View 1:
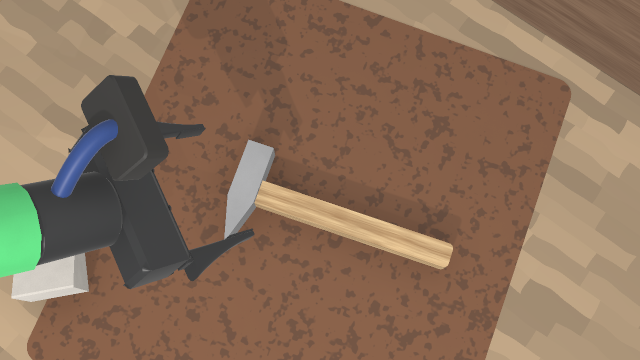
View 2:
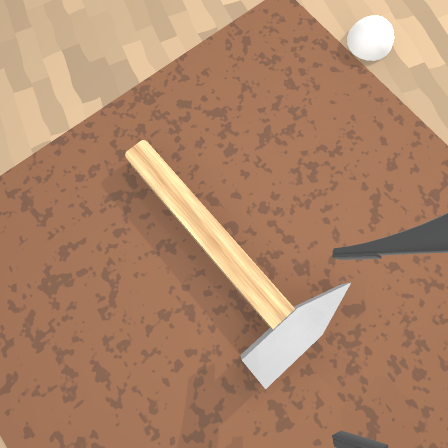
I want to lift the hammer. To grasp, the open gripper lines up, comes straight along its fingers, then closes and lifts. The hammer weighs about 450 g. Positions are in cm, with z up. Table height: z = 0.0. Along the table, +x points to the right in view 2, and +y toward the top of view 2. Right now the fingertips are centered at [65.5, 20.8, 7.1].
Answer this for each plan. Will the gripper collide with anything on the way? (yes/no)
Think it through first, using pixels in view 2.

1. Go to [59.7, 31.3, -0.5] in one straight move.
Path of the gripper's tip: [336, 340] to [235, 208]
Height above the table: 7.1 cm to -0.5 cm
After 8.9 cm, a finger hits the hammer at [265, 313].
Answer: yes
